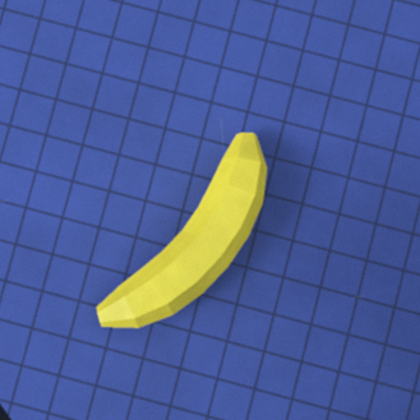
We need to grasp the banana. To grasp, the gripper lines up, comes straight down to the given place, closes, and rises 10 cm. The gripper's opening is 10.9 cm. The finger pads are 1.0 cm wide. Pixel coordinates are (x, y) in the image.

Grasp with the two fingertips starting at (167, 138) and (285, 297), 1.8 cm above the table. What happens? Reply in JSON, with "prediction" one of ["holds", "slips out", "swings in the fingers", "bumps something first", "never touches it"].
{"prediction": "slips out"}
